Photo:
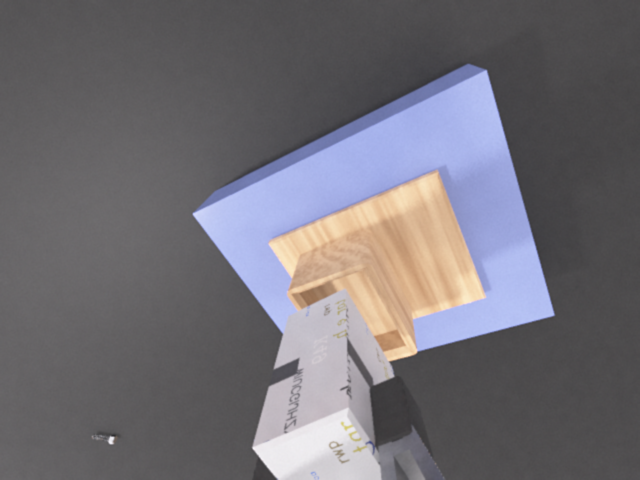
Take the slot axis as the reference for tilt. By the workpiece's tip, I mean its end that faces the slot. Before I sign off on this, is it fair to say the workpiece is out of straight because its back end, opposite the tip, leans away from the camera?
No
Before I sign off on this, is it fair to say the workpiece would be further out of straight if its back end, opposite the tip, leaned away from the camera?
No
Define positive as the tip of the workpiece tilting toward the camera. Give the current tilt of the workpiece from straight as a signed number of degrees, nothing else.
-12
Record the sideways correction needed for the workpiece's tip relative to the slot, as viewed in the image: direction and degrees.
Right, 4°
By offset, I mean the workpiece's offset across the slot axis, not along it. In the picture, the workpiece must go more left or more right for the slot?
More right
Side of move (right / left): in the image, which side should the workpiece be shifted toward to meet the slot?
Right
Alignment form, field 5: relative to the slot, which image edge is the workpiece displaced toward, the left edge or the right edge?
Left edge
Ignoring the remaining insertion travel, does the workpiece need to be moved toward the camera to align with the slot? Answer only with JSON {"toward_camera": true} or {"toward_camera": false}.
{"toward_camera": false}
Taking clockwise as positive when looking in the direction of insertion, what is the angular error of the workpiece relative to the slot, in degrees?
-2°
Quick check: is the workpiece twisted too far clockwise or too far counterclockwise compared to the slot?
counterclockwise
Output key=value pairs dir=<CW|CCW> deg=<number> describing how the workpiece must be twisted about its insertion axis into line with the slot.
dir=CW deg=2
